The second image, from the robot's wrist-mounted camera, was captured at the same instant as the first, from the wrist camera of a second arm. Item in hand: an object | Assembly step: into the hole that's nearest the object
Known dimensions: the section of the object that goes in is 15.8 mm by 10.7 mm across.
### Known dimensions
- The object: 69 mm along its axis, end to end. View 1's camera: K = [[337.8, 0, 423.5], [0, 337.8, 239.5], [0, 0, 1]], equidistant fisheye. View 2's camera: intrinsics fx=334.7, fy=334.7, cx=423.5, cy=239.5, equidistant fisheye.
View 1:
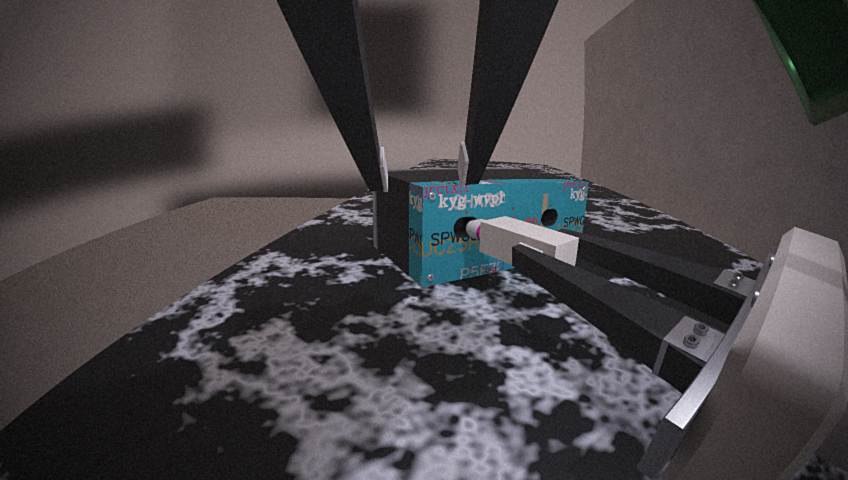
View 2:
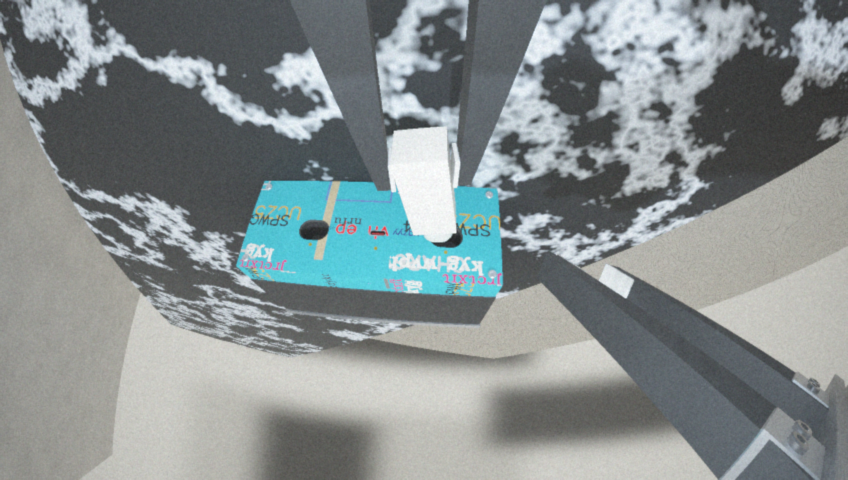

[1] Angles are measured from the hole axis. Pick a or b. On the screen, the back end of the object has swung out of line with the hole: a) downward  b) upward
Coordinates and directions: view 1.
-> b
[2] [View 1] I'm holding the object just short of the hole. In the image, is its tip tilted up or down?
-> Down
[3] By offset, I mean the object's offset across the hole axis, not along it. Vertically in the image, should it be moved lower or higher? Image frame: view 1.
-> Lower
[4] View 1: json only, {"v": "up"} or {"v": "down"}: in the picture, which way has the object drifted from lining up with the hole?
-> {"v": "up"}
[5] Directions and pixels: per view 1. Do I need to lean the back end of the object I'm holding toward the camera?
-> Yes.
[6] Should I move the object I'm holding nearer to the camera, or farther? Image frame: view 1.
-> I should move it nearer.
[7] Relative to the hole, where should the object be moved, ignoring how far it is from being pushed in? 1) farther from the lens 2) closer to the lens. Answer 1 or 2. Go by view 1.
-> 2
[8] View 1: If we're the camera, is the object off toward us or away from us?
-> away from us
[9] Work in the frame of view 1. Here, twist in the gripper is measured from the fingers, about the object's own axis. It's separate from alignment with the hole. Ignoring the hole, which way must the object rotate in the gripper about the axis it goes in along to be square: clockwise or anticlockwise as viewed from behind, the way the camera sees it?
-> anticlockwise
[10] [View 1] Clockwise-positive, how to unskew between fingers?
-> -6°
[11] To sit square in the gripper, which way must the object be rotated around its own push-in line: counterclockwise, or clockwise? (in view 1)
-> It must be rotated counterclockwise, by 6 degrees.
